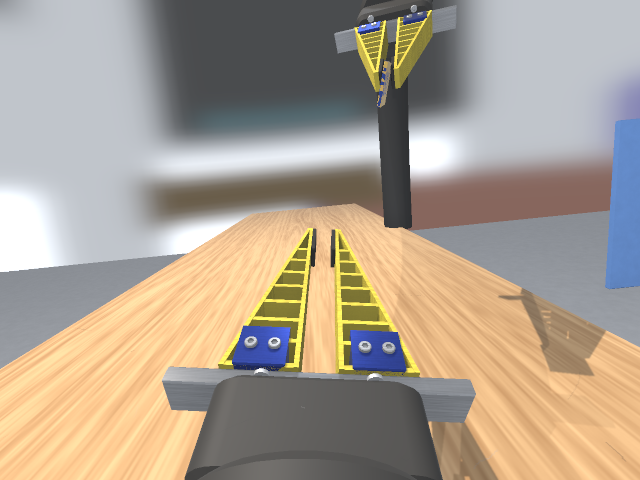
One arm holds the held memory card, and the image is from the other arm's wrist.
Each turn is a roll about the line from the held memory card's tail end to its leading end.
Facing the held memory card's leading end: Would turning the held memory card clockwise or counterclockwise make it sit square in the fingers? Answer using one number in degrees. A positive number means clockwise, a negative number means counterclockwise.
-15
